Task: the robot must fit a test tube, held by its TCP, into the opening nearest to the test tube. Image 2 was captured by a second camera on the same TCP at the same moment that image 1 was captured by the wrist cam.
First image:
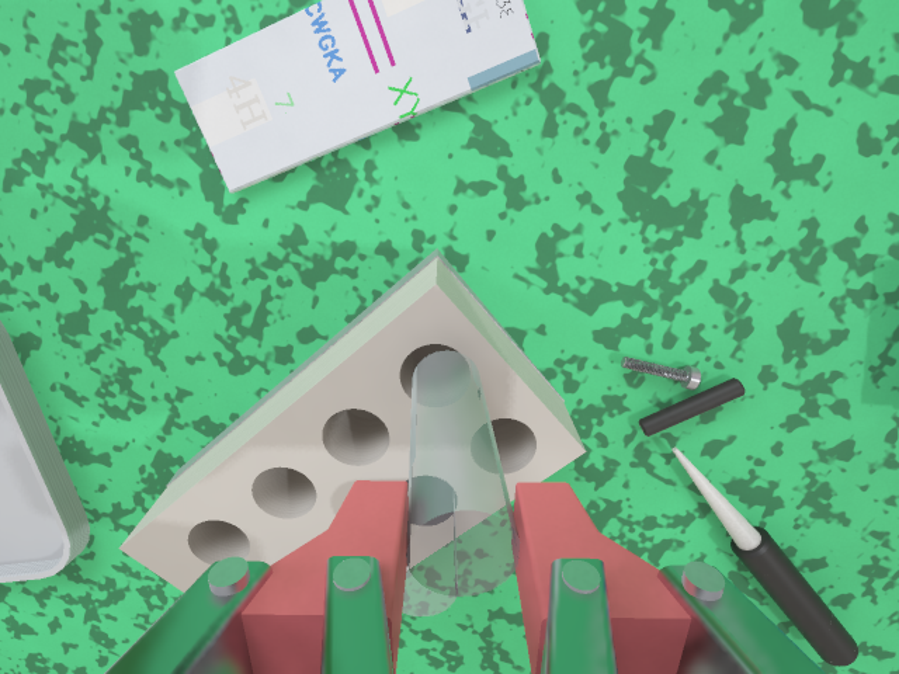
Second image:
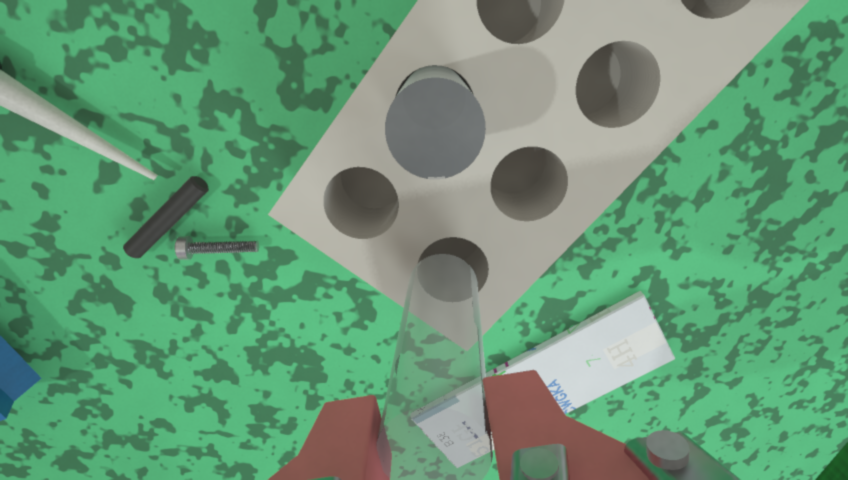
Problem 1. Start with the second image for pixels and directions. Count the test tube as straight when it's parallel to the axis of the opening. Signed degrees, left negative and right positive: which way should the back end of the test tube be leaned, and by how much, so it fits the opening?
+2°
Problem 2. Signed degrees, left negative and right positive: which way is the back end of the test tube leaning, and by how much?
-2°
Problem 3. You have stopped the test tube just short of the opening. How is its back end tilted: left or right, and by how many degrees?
Left, 2°
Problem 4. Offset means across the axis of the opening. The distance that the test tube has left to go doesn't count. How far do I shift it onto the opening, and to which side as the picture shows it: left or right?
2.8 mm to the right
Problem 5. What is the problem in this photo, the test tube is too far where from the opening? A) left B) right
A
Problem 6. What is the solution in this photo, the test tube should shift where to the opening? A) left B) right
B
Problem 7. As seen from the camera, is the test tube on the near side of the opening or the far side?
far
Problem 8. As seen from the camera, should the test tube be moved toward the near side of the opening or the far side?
near
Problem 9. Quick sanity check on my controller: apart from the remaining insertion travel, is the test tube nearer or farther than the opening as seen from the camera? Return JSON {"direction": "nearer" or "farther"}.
{"direction": "farther"}
